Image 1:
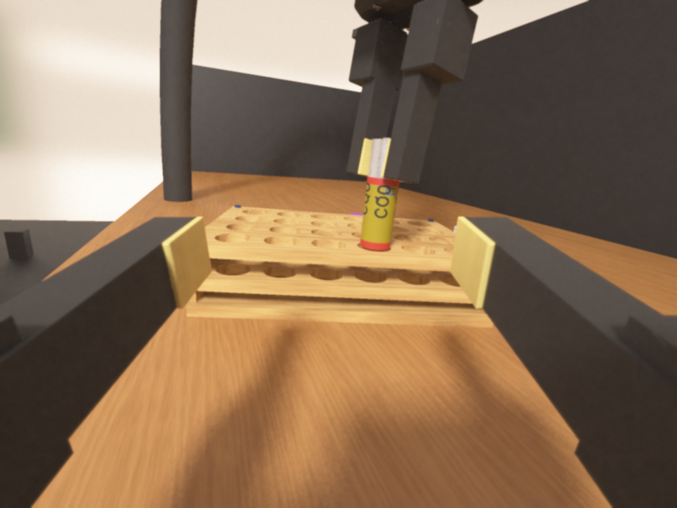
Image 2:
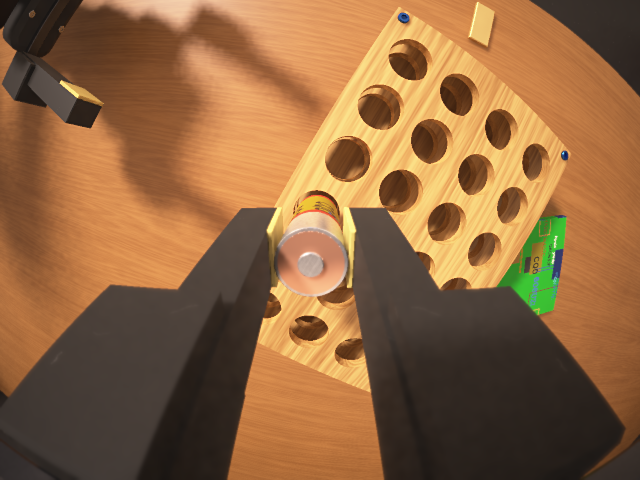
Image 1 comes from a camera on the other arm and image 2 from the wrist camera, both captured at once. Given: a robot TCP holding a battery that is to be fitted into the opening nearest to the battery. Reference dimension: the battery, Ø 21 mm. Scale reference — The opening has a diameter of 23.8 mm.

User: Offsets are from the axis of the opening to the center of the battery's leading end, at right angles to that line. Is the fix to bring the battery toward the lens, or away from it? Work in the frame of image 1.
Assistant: Toward the lens, 0.8 mm.
